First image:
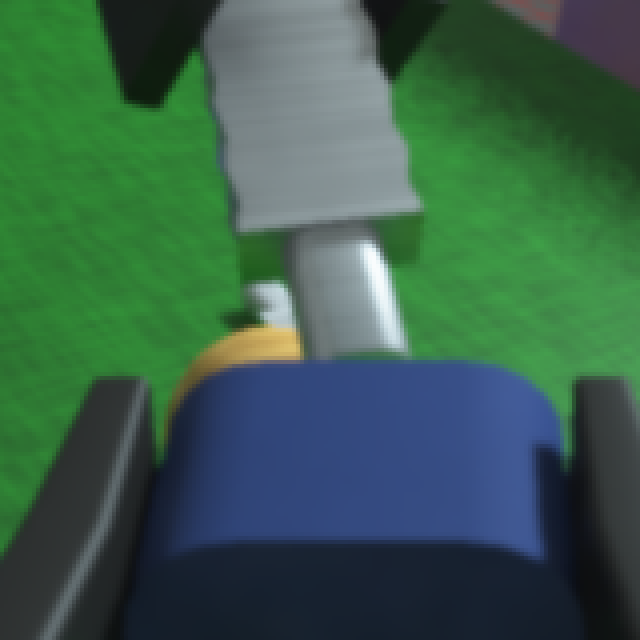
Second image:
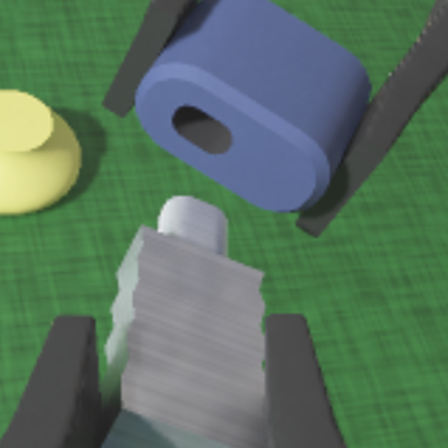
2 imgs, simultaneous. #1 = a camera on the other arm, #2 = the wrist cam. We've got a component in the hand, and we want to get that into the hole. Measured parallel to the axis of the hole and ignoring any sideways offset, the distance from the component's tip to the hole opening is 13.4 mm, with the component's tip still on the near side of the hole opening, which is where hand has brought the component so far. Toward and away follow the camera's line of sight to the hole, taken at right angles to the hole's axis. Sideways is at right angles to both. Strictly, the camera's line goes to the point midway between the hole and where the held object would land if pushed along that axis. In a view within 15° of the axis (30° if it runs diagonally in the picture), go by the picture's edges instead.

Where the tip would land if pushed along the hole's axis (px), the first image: (352, 466)
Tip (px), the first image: (359, 373)
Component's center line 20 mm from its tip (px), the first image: (320, 202)
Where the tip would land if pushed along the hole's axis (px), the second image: (228, 160)
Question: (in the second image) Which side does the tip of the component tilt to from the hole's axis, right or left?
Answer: Left
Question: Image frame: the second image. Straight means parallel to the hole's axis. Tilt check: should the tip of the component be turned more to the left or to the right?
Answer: right
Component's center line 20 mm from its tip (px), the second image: (188, 297)
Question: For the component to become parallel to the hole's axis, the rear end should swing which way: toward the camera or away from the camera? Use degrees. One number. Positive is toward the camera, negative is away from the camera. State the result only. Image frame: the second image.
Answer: -22
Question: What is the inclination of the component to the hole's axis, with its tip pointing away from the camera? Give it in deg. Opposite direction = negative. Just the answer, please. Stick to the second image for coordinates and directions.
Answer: 22
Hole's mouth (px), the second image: (202, 130)
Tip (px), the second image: (193, 218)
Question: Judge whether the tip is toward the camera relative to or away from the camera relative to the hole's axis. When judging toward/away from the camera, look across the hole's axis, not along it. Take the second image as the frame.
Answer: Away
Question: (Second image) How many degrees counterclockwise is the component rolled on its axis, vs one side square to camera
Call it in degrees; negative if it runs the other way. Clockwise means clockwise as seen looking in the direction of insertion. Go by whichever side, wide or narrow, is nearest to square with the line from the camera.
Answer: -21
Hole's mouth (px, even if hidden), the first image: (421, 441)
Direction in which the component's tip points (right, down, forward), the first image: [0.22, 0.77, -0.60]
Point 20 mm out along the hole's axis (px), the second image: (146, 217)
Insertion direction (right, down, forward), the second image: [0.36, -0.64, 0.68]
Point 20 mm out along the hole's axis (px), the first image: (423, 309)
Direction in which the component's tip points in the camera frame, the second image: [0.00, -0.49, 0.87]
